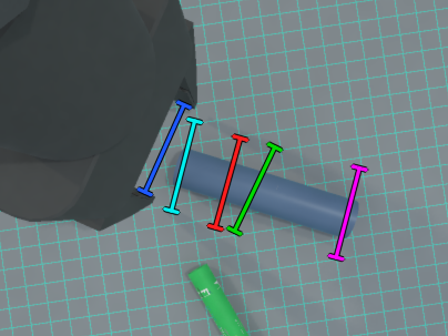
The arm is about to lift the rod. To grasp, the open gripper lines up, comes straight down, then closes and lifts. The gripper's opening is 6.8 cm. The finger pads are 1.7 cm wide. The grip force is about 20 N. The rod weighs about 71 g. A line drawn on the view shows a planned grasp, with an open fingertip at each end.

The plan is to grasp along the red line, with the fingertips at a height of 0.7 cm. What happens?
It's held firmly, and lifts cleanly.
